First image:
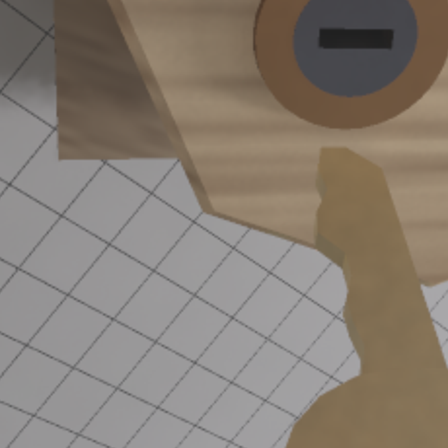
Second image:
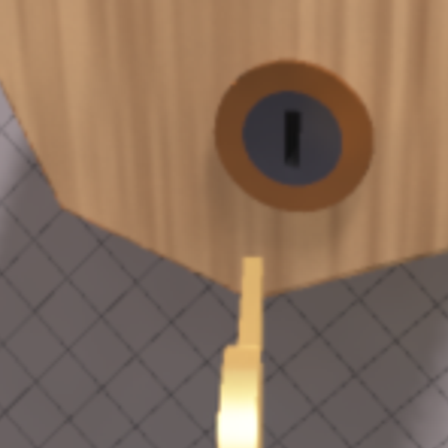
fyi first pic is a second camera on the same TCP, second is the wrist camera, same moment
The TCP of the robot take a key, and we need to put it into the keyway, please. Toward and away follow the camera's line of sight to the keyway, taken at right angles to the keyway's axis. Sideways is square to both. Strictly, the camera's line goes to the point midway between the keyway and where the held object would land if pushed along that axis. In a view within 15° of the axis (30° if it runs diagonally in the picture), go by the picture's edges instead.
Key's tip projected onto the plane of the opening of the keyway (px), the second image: x=298, y=196
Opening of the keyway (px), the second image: x=292, y=139
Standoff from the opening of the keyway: 24 mm
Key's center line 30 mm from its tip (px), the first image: x=405, y=396
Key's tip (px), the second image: x=254, y=276
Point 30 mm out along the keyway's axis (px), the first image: x=434, y=175
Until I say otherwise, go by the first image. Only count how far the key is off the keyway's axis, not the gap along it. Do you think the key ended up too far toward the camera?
Yes
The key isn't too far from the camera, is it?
No, it isn't.
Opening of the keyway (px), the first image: x=356, y=38
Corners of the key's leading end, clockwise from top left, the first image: x=320, y=147, x=346, y=147, x=342, y=163, x=317, y=163
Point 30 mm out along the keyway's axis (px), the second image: x=233, y=233
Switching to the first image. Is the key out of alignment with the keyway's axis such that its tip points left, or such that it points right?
Right
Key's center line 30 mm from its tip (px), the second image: x=246, y=415
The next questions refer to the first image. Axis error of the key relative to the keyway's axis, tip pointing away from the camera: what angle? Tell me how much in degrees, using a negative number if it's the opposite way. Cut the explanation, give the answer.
-11
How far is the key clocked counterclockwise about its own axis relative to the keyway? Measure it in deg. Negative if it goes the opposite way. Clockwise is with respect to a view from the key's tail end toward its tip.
0
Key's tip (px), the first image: x=331, y=155
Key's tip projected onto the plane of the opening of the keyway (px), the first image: x=278, y=44
